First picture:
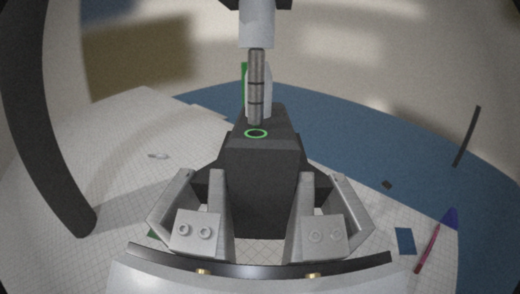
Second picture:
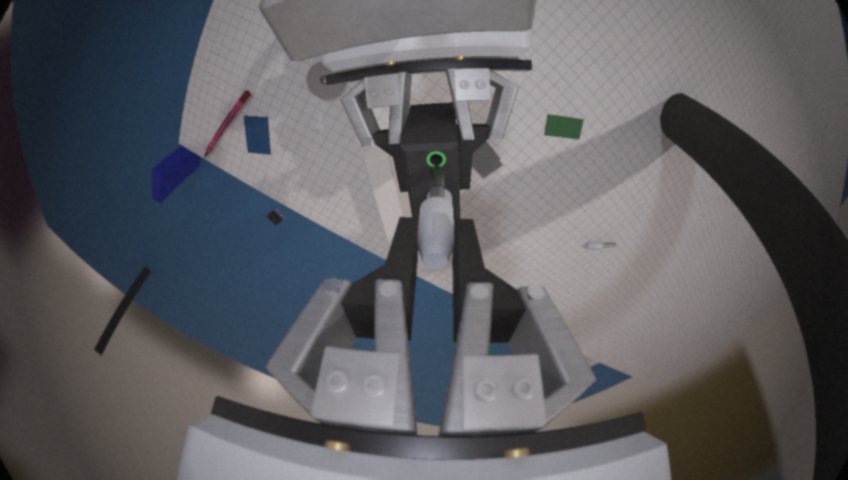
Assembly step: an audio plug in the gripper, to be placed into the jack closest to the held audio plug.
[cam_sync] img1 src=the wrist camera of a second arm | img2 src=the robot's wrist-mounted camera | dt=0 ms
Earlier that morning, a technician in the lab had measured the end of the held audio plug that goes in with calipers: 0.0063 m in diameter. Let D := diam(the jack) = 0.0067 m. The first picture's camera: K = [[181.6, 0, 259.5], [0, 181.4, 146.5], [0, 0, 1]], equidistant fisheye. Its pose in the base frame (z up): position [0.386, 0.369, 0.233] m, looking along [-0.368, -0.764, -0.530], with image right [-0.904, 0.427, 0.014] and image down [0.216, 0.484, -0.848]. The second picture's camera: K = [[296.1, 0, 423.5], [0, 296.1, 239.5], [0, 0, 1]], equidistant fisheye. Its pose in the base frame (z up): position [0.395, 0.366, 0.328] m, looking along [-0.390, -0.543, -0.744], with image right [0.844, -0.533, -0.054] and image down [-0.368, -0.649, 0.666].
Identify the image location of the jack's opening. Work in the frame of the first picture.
x=255, y=133
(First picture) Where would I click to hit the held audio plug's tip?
x=255, y=124
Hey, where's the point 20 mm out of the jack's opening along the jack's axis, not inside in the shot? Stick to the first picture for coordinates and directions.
x=256, y=80
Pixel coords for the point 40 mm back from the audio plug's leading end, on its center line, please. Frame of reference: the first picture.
x=256, y=22
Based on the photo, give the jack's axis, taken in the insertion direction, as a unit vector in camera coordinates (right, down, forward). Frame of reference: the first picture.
[-0.02, 0.89, 0.46]
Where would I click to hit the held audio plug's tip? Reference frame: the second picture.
x=437, y=169
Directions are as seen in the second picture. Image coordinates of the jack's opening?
x=436, y=159
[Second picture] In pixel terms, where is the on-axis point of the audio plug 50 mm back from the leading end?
x=435, y=246
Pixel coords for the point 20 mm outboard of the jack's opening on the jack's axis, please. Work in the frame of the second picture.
x=435, y=183
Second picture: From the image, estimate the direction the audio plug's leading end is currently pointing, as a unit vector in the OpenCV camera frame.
[0.05, -0.71, 0.70]
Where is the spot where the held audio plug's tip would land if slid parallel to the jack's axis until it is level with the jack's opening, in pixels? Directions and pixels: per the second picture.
x=437, y=167
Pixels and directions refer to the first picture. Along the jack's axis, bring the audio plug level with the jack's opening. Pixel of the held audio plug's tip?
x=255, y=128
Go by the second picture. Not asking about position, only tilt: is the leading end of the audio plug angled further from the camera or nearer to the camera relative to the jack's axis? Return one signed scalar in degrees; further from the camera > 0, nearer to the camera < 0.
+0.7
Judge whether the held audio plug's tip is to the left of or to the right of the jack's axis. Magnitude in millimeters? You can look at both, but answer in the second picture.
Right, 0.8 mm
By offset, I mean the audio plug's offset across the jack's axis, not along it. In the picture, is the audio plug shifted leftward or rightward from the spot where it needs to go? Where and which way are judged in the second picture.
It's shifted rightward.
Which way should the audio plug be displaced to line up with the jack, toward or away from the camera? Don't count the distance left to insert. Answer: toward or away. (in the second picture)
toward
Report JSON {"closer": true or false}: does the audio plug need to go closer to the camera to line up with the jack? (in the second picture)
{"closer": true}
